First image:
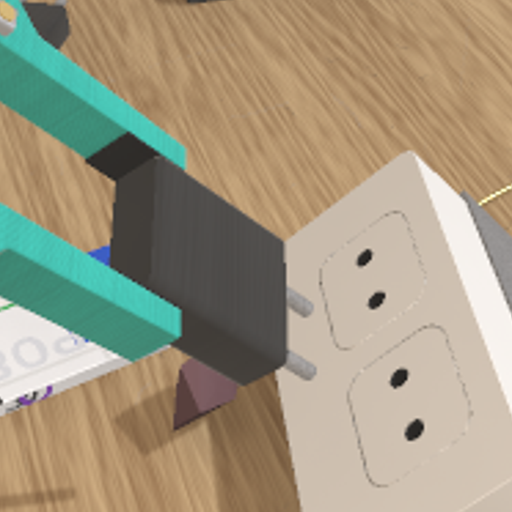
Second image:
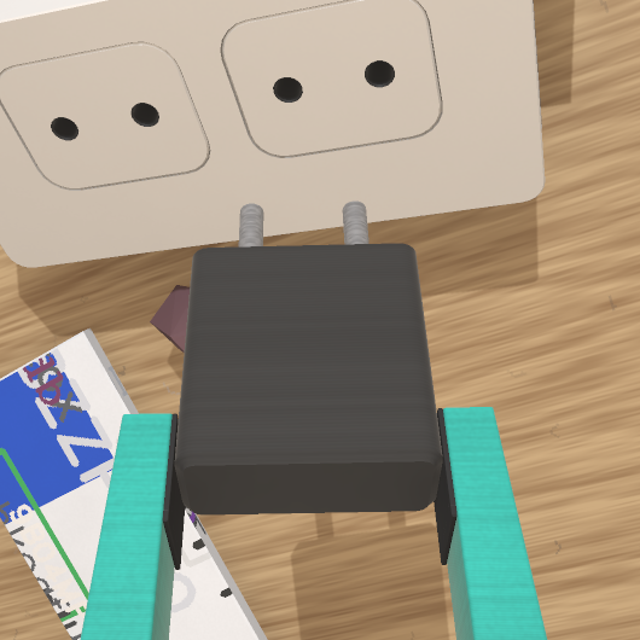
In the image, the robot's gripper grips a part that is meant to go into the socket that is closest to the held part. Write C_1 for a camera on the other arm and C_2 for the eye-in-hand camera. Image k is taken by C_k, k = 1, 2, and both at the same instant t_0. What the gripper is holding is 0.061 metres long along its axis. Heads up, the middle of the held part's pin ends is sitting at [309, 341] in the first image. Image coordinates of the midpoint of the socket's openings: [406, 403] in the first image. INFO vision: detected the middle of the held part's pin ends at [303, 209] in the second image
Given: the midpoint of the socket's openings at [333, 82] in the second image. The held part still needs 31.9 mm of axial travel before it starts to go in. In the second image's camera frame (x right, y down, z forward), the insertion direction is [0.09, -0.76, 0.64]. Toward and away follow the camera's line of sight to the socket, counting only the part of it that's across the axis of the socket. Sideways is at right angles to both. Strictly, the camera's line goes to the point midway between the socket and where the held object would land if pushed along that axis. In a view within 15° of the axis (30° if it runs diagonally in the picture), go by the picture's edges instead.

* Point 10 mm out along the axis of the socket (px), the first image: [383, 385]
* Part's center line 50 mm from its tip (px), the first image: [166, 250]
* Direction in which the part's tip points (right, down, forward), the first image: [0.63, 0.45, 0.64]
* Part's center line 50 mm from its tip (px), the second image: [307, 429]
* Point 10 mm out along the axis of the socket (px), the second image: [329, 111]
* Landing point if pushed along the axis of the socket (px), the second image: [315, 108]
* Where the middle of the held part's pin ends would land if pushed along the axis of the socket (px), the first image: [387, 401]

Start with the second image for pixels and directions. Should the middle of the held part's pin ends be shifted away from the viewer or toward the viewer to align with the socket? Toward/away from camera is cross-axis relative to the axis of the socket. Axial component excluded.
Toward

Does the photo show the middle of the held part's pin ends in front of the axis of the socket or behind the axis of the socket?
Behind

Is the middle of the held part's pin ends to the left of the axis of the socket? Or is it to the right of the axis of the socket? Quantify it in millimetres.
Left, 2.9 mm

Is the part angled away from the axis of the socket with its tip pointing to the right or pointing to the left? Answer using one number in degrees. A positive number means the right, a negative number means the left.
-6

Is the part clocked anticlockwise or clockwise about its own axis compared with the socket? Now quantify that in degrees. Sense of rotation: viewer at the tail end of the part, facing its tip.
Clockwise, 13°

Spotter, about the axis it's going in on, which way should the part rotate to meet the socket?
Counterclockwise
